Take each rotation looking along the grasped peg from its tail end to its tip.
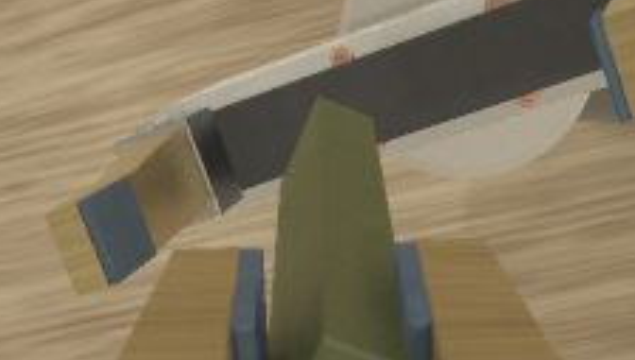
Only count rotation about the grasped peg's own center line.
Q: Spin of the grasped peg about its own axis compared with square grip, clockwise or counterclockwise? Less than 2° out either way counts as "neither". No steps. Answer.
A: clockwise
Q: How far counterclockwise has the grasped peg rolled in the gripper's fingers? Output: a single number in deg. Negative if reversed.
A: -25
